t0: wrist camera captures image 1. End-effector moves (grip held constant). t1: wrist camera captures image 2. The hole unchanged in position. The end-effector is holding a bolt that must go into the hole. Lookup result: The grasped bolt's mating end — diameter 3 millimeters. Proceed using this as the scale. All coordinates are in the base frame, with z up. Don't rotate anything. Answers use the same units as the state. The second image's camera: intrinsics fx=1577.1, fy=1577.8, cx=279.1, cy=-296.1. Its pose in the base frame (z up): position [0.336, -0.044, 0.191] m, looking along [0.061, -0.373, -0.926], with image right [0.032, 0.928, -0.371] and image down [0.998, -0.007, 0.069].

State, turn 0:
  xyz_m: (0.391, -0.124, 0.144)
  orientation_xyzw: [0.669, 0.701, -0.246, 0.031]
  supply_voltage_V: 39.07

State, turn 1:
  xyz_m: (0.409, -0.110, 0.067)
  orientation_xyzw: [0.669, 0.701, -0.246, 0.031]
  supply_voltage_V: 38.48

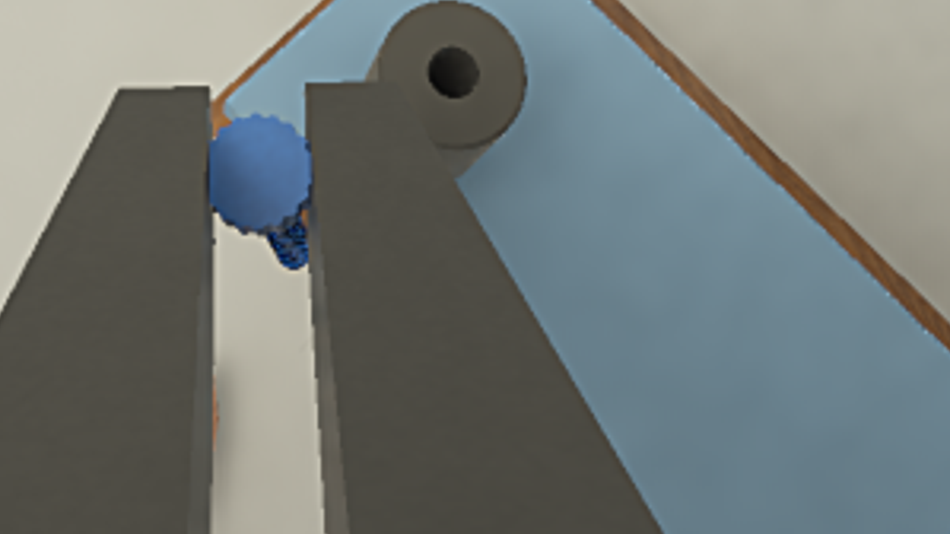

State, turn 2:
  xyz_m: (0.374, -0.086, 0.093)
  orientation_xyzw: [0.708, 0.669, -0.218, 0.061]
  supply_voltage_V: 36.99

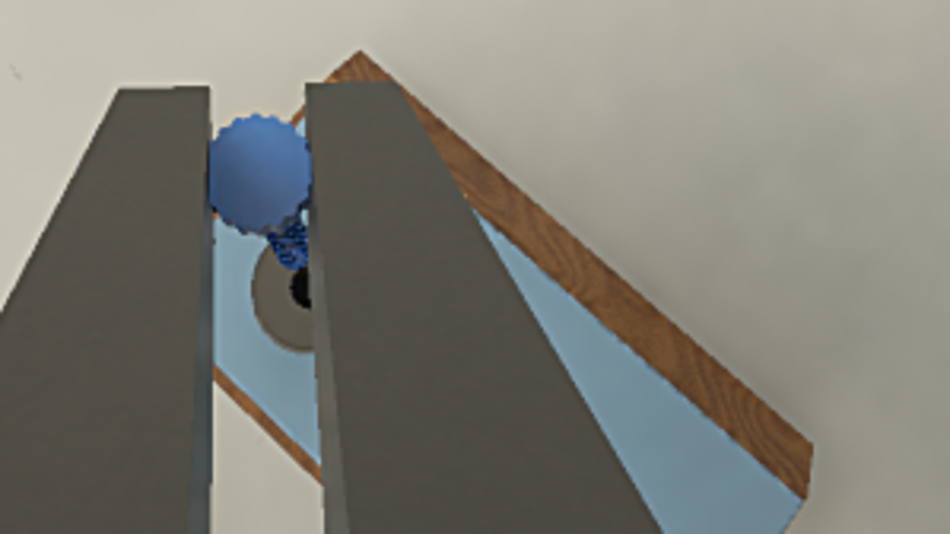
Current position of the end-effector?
(0.374, -0.086, 0.093)
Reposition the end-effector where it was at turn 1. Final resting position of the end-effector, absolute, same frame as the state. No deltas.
(0.409, -0.110, 0.067)
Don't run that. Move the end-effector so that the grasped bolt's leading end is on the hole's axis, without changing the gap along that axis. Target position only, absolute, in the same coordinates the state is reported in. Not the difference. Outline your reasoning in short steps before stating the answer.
Now at (0.374, -0.086, 0.093)
Move by (0.000, 0.002, -0.001)
x: 0.374 + 0.000 = 0.374
y: -0.086 + 0.002 = -0.084
z: 0.093 - 0.001 = 0.092
Answer: (0.374, -0.084, 0.092)
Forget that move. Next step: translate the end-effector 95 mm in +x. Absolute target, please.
(0.469, -0.086, 0.093)
